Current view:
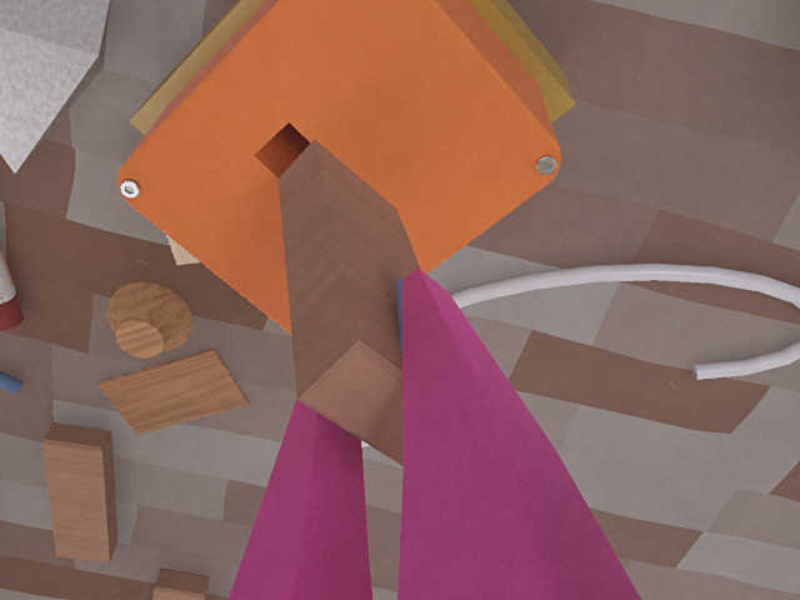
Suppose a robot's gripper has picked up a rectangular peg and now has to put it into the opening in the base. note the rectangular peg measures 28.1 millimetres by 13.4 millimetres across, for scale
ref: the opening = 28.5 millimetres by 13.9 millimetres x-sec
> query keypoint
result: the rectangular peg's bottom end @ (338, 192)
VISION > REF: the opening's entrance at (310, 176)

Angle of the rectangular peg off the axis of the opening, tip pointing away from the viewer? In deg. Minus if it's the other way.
7

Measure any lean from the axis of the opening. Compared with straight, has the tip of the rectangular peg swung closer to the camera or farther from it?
farther

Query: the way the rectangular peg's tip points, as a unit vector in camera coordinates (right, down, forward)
[-0.17, -0.51, 0.84]

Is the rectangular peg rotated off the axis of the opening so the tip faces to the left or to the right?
Left

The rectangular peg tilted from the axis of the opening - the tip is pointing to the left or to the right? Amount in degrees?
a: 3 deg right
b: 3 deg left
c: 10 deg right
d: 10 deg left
d

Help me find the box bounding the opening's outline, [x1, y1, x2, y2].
[253, 122, 366, 225]

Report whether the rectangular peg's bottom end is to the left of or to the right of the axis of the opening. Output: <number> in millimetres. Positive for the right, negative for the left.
7.9

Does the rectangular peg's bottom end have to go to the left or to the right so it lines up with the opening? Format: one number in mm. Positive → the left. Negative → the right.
7.9

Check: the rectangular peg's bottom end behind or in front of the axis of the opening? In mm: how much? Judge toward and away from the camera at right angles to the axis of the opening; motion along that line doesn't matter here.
In front, 4.8 mm

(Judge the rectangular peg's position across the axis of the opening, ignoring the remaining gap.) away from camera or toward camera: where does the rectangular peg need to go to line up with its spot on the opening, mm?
away from camera, 4.8 mm

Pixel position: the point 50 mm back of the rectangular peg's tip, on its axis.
(363, 292)

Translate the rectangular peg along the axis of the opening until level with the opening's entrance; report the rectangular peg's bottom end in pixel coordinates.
(343, 168)

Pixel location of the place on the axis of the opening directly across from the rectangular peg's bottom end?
(303, 200)

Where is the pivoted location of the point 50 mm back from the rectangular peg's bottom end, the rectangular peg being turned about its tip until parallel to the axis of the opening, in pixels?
(314, 309)
